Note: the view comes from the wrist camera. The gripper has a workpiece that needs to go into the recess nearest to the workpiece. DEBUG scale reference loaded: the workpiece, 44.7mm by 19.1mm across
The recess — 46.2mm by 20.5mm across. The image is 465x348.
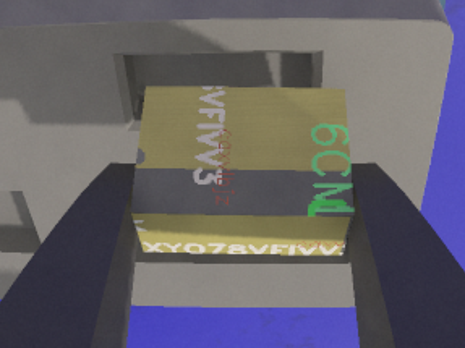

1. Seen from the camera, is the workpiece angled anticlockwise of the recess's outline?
No

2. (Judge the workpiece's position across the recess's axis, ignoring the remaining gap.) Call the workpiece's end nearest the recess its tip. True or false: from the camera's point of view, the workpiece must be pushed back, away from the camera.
True

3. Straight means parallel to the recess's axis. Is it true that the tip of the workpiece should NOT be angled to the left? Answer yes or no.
yes

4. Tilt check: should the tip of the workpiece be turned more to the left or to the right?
right

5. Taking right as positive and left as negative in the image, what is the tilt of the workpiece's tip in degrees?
-2°

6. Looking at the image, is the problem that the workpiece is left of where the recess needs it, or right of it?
It's right of it.

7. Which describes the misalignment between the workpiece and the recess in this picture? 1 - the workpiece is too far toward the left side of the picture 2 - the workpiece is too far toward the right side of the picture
2

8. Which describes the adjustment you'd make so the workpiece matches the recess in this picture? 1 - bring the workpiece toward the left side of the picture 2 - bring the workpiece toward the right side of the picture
1

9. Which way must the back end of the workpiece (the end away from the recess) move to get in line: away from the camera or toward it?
Toward it

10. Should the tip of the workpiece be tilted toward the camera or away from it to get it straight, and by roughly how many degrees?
Away from the camera, 16°

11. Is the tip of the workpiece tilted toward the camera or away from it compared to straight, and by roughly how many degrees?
Toward the camera, 16°
